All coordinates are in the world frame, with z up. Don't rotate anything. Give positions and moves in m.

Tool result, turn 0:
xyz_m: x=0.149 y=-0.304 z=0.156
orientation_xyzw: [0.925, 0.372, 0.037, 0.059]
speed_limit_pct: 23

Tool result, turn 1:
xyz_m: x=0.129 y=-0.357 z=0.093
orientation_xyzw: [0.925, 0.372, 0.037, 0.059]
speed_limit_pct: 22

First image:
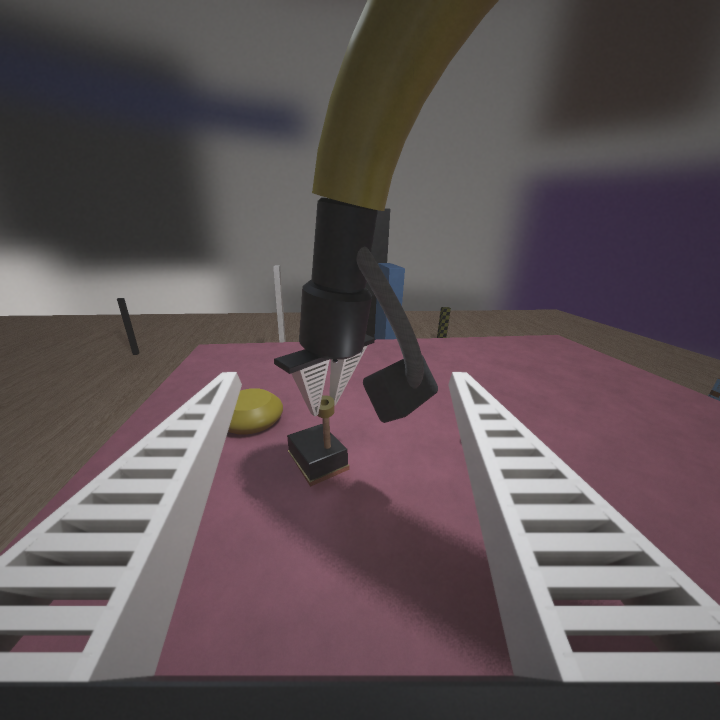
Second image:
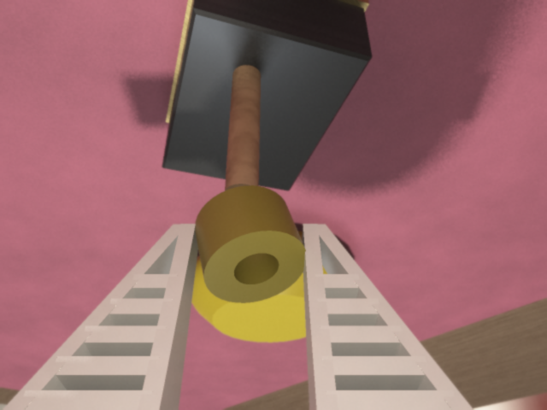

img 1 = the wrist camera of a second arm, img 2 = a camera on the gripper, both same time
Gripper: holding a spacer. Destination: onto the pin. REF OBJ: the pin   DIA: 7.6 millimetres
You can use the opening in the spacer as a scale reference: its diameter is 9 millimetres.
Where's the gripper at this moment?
x=0.129 y=-0.357 z=0.093
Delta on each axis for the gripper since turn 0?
x=-0.020 y=-0.053 z=-0.063
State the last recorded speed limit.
22%
